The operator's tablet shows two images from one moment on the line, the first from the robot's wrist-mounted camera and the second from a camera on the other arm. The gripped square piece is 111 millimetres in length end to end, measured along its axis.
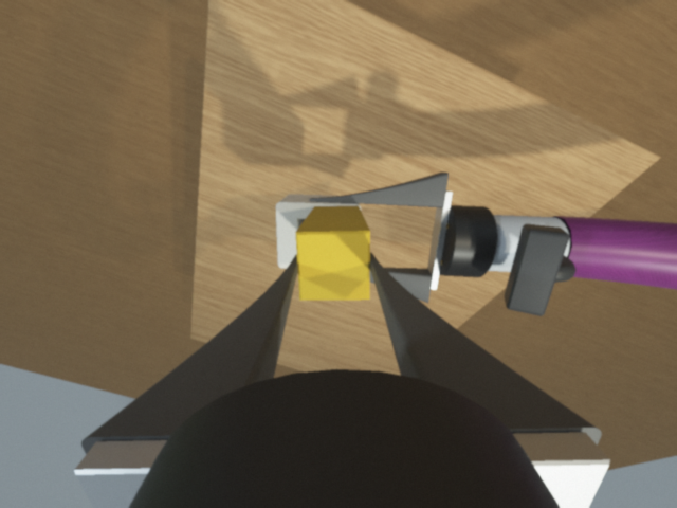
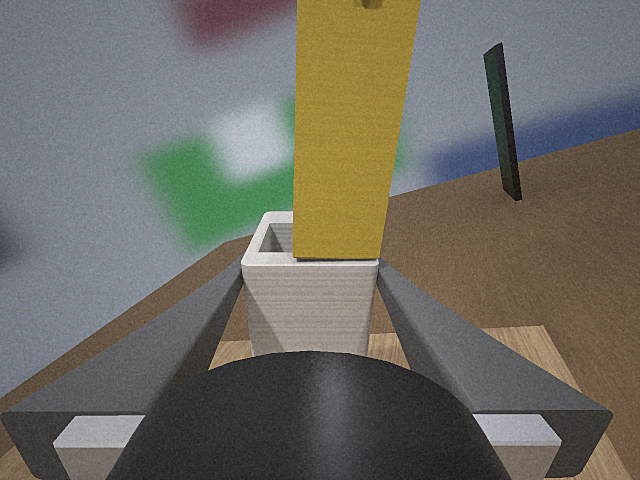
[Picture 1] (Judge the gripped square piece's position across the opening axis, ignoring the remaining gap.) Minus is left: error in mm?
12.8 mm
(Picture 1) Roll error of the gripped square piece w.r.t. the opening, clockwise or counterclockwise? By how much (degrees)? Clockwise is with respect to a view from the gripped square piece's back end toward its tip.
3° counterclockwise
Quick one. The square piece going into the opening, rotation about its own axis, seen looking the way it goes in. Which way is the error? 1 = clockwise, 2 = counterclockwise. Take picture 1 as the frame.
2
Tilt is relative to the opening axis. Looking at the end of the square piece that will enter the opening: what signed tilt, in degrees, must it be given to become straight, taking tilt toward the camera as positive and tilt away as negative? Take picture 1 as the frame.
2°
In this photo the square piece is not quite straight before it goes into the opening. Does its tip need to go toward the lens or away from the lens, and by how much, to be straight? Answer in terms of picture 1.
Toward the lens, 2°
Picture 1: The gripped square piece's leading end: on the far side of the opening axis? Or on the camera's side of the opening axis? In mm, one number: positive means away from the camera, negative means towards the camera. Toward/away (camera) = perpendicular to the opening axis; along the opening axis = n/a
-15.8
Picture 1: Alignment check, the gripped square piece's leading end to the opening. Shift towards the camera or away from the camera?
Away
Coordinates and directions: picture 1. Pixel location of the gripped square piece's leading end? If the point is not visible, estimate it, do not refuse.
(336, 227)
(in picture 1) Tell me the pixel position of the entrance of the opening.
(321, 242)
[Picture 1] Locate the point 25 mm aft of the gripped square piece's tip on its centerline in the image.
(336, 233)
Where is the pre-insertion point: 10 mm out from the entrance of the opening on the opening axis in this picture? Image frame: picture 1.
(321, 245)
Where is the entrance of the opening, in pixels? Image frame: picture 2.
(302, 234)
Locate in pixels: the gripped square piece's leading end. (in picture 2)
(330, 242)
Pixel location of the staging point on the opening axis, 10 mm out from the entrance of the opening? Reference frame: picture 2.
(302, 217)
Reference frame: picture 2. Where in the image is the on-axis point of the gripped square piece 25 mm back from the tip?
(334, 195)
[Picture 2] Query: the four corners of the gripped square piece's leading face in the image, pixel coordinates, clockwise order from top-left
(294, 229), (357, 230), (375, 259), (295, 258)
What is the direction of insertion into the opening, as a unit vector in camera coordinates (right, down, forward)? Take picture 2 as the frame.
[-0.01, 0.91, 0.41]
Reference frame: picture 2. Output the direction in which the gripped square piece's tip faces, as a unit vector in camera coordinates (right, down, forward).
[-0.05, 0.92, 0.39]
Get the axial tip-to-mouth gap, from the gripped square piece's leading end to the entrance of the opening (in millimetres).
1.3
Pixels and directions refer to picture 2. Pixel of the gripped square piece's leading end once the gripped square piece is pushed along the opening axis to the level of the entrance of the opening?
(330, 244)
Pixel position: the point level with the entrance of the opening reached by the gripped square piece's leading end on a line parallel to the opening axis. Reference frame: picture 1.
(336, 227)
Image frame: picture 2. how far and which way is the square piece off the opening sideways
15.4 mm right
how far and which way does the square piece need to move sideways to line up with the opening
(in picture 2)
15.4 mm left
